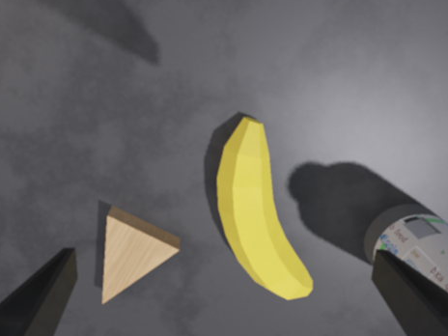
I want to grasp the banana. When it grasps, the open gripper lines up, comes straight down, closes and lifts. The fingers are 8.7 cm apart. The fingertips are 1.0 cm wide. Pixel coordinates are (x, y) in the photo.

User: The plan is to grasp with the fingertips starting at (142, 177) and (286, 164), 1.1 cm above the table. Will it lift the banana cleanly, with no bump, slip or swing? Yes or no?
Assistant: Yes
